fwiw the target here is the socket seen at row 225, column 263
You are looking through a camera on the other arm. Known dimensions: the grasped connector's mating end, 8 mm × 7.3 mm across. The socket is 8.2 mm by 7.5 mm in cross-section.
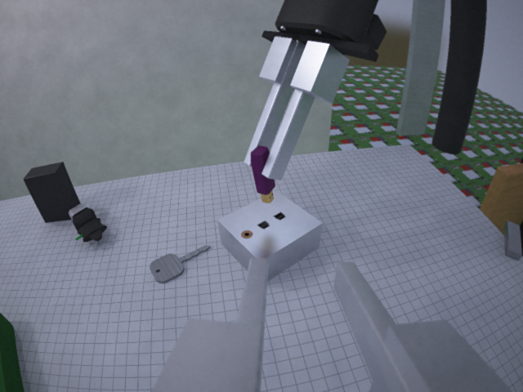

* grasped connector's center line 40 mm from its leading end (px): x=260, y=159
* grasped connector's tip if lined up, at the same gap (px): x=263, y=204
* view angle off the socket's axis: 48°

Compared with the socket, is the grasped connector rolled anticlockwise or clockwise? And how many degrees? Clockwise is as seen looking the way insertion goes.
Unclear from this view: somewhere between 12° anticlockwise and 49° anticlockwise. A closer look or another angle would help.
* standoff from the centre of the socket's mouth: 22 mm
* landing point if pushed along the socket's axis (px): x=268, y=220
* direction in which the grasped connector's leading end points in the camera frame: [0.15, 0.75, 0.65]
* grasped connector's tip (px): x=268, y=200

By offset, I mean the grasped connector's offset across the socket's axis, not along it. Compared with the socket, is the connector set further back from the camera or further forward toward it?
Further back

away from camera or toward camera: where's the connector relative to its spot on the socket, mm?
away from camera, 6 mm

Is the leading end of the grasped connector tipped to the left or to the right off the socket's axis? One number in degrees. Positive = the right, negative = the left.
+7

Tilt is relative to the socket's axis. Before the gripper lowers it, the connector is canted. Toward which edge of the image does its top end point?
Left

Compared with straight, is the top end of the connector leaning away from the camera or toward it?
Toward

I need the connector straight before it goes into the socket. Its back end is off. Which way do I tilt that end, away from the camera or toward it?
Away from the camera.
